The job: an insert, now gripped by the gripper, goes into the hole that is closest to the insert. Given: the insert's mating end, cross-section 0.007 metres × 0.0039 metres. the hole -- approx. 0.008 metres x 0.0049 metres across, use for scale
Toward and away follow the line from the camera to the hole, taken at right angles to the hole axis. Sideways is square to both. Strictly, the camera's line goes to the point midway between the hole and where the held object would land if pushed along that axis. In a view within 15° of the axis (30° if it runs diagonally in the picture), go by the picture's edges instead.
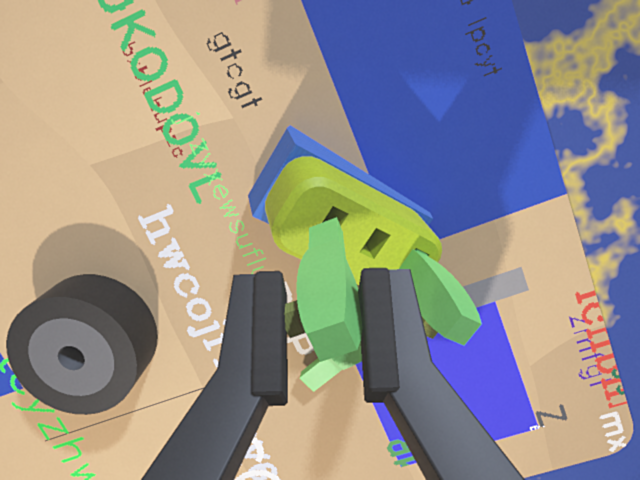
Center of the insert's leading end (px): x=325, y=229
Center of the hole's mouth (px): x=332, y=222
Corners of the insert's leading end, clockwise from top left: x=308, y=227, x=336, y=217, x=342, y=231, x=315, y=241
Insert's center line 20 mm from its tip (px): x=328, y=270
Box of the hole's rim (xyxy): [316, 205, 348, 239]
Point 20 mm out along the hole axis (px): x=353, y=262
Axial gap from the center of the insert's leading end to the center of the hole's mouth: 0.70 cm
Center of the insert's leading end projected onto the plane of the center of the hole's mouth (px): x=319, y=216
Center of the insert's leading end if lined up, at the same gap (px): x=339, y=235
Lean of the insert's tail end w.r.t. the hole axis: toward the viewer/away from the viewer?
Toward
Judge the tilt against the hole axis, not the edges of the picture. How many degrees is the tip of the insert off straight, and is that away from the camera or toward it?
7°, away from the camera
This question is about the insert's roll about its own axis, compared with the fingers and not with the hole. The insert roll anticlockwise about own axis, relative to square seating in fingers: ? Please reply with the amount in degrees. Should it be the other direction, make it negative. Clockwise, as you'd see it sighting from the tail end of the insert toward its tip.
+20
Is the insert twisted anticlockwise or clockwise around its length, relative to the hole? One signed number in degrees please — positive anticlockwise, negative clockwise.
-36
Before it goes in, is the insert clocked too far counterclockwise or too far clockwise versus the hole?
clockwise
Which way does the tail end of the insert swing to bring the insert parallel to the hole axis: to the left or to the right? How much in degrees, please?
9° right
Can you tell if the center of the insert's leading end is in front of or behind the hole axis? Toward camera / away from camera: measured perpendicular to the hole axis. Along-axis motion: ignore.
In front
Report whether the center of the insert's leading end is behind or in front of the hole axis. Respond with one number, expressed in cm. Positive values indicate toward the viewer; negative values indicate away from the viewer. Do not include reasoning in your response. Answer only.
+0.31
